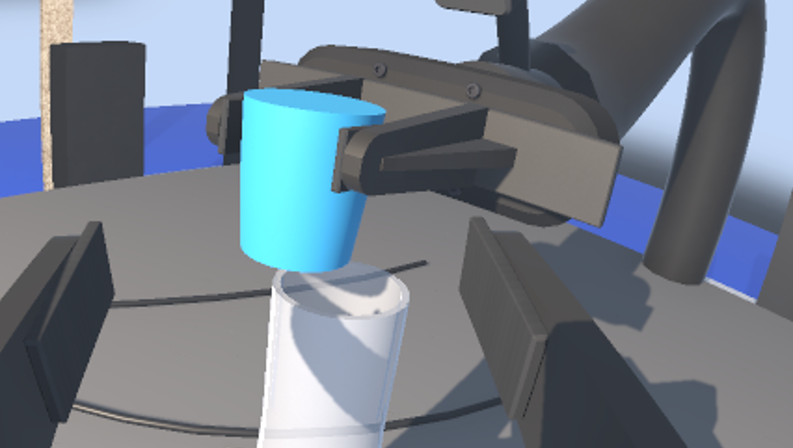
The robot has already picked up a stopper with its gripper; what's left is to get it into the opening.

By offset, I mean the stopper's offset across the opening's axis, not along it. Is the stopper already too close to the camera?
Yes
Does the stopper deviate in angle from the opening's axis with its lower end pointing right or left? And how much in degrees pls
Left, 2°
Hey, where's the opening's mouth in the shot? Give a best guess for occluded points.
[341, 286]
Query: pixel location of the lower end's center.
[296, 248]
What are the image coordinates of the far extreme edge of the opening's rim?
[342, 262]
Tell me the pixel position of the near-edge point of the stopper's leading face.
[291, 270]
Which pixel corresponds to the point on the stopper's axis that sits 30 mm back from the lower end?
[310, 138]
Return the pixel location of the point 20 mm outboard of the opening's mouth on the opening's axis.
[350, 217]
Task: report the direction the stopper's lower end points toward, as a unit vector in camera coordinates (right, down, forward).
[-0.11, 0.90, 0.41]
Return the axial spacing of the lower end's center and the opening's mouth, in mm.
10.6 mm
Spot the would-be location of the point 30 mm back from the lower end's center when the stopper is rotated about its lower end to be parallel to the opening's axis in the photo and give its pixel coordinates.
[305, 137]
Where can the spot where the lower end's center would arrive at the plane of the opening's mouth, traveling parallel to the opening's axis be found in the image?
[292, 284]
